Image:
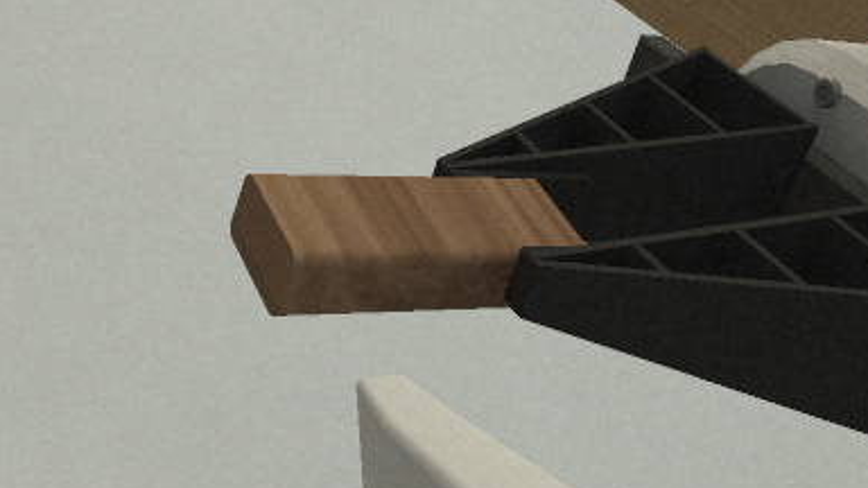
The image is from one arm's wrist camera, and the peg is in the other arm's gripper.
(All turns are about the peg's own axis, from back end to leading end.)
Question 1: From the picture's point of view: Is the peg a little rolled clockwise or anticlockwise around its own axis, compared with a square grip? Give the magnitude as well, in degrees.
Clockwise, 8°
